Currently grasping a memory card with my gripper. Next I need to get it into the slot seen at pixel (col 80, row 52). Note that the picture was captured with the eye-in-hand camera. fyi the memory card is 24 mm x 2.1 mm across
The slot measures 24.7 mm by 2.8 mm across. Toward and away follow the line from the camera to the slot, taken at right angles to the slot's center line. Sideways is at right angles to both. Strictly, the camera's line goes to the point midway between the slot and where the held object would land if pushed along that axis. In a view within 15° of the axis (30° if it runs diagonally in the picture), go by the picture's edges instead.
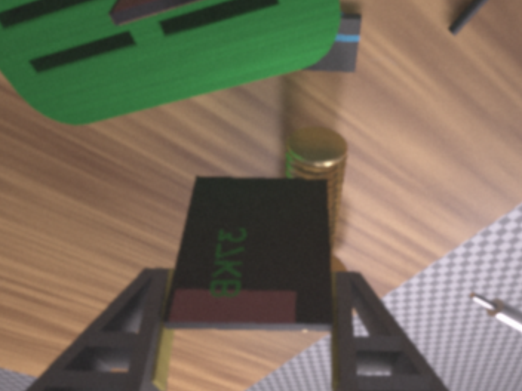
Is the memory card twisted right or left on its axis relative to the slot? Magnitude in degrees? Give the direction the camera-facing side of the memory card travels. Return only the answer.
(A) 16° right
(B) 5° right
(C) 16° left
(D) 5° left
A
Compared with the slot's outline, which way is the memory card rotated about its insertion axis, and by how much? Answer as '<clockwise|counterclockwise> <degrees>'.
clockwise 16
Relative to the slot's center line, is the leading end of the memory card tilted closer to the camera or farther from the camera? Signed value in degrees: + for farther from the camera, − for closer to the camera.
0
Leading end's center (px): (262, 181)
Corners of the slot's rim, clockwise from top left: (27, 61), (128, 30), (135, 44), (36, 73)
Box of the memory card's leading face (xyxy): [195, 175, 327, 187]
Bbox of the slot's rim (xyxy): [27, 30, 135, 73]
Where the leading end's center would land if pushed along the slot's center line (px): (270, 88)
